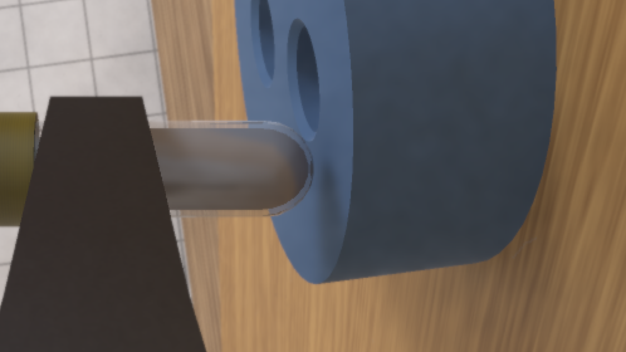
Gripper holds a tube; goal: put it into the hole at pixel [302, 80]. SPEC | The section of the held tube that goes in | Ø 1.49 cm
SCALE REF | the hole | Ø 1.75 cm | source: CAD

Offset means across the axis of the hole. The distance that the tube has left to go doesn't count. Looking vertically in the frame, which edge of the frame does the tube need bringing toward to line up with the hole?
The top edge

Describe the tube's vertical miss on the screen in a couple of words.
Too far down

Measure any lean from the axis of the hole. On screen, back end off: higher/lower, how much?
Higher, 7°

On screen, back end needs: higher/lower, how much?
Lower, 7°

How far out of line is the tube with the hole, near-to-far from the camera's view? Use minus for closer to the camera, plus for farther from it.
-10.2 mm

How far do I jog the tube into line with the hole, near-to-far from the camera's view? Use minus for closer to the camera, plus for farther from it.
+10.2 mm
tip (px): (312, 169)
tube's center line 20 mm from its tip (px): (182, 169)
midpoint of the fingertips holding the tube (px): (96, 146)
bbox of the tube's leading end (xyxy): [309, 159, 314, 178]
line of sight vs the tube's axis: 77 degrees
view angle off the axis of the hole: 76 degrees
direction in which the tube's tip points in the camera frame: [1.00, 0.00, -0.01]
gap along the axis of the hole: 2.6 mm
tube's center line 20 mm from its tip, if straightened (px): (183, 186)
